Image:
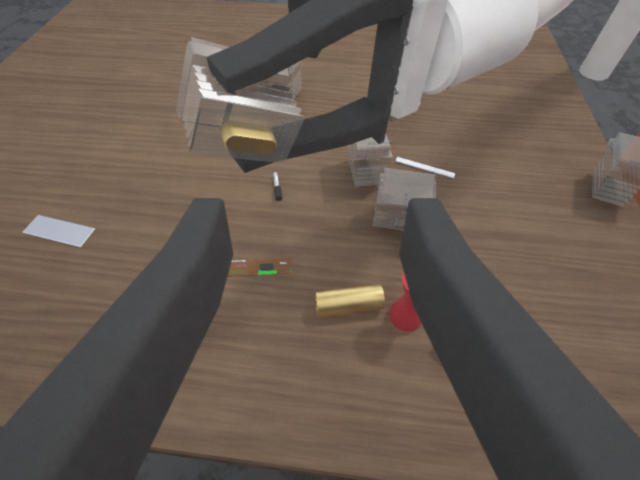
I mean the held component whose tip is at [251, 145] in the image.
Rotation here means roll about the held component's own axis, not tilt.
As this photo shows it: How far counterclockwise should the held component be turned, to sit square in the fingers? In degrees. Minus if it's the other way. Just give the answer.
24
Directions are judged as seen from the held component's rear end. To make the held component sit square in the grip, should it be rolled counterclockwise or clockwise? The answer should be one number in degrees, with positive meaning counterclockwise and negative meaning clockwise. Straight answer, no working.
-24
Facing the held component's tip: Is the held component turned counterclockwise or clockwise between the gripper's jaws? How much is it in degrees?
clockwise, 24 deg
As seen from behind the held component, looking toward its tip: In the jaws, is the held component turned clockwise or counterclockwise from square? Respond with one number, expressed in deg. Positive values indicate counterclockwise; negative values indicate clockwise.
24
